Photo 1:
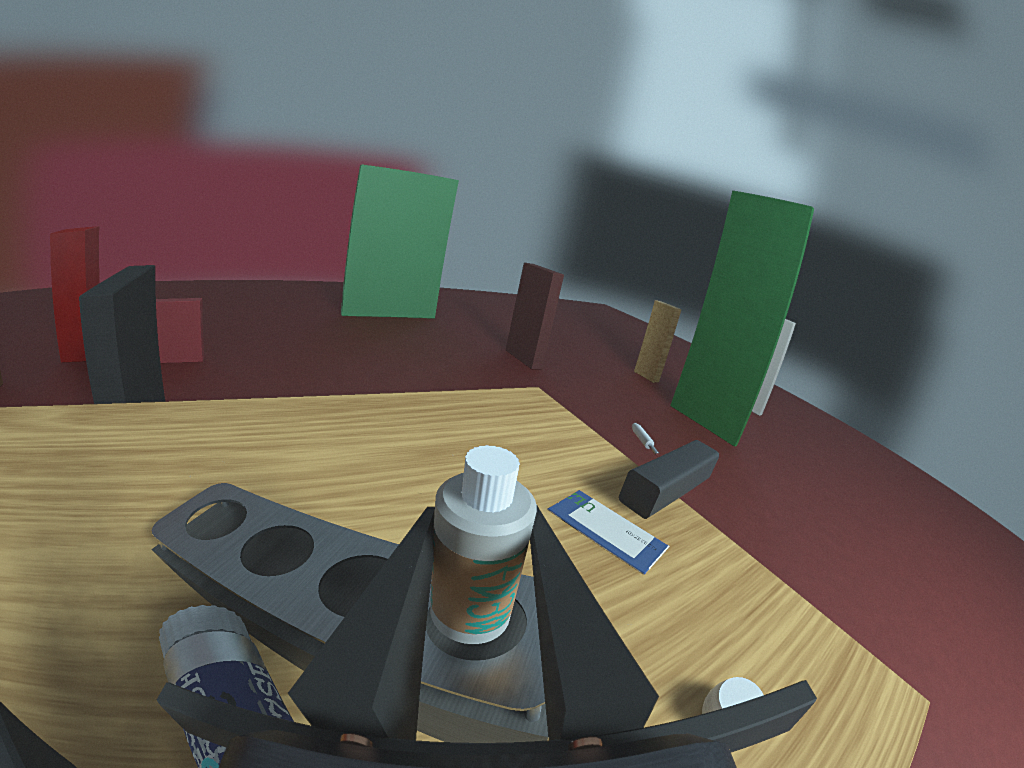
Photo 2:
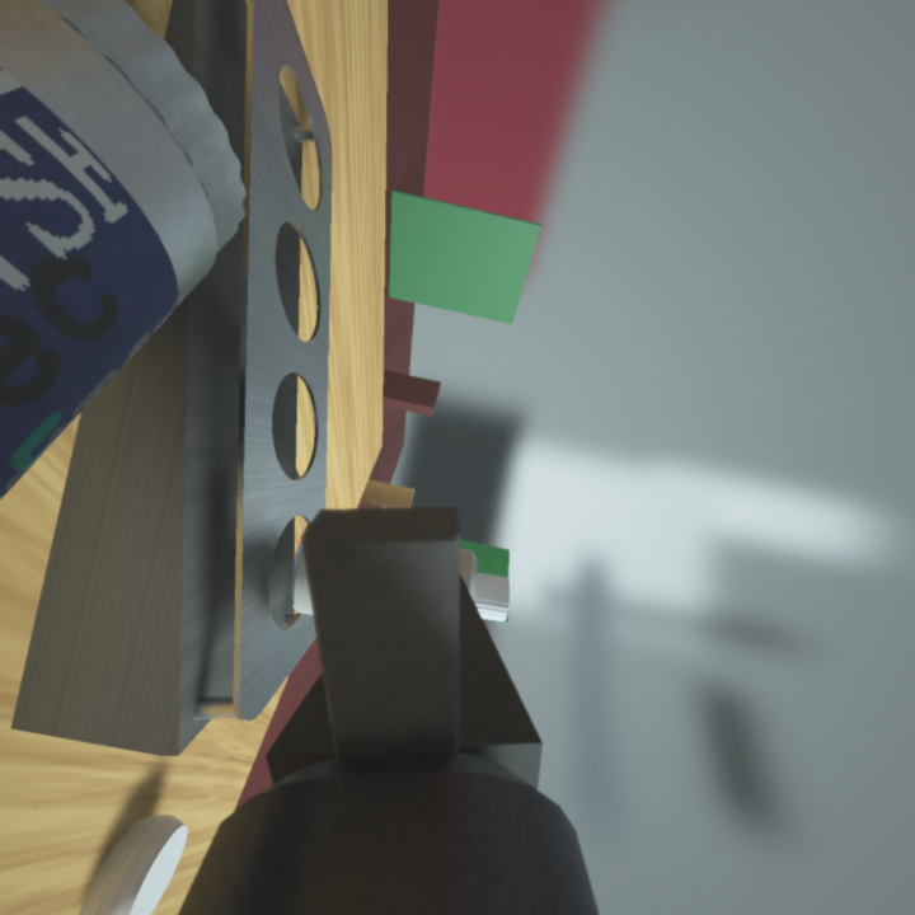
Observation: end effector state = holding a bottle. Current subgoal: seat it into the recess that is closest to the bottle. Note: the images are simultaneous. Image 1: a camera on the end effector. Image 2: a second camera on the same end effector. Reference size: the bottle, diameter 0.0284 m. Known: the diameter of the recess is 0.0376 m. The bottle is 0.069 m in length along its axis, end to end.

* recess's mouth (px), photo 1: [475, 620]
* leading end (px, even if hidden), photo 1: [469, 614]
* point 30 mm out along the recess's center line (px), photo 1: [472, 563]
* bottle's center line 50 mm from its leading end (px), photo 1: [484, 513]
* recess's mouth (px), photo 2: [295, 569]
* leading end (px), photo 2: [308, 567]
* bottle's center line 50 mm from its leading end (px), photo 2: [451, 590]
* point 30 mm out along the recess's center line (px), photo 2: [381, 569]
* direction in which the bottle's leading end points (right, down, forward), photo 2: [-0.99, -0.16, 0.00]
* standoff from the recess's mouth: 5.2 mm
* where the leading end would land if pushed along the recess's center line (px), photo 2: [293, 567]
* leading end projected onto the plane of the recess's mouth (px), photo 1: [470, 623]
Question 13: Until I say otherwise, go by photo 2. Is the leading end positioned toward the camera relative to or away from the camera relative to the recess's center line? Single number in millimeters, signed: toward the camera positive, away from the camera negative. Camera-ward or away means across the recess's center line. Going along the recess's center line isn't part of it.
2.4
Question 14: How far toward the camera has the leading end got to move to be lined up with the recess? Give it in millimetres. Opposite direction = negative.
-2.4
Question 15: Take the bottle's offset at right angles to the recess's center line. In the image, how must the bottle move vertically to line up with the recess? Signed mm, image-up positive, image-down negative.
-0.6 mm
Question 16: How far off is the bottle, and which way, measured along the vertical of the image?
0.6 mm toward the top
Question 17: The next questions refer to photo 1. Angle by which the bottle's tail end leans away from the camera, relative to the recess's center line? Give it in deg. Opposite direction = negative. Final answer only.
-5
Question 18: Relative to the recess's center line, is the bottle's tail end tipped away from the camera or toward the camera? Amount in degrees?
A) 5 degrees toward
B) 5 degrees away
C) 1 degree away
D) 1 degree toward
A
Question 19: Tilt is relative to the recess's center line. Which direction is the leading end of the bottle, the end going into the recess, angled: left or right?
left
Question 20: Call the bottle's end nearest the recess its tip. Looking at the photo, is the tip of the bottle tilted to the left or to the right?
To the left.
